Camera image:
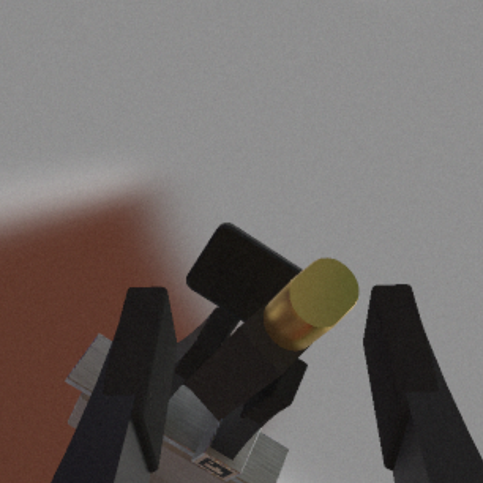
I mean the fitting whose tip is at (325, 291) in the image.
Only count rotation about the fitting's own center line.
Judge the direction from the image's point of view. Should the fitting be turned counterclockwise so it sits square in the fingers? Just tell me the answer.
Yes

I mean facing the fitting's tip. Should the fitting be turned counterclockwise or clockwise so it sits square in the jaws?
Counterclockwise
